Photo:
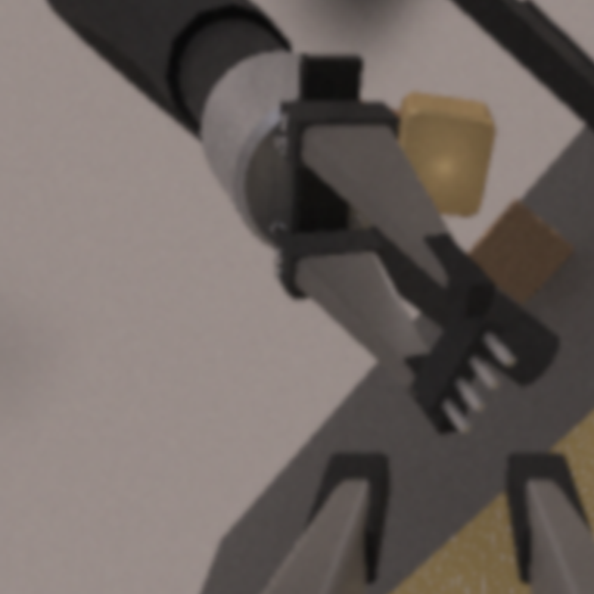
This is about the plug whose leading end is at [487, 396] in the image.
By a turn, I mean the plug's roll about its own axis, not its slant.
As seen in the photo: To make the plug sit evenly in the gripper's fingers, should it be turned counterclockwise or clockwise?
counterclockwise
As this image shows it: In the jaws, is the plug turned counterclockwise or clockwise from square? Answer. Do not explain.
clockwise
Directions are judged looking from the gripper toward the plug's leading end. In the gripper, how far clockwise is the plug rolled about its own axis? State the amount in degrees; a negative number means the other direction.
-23
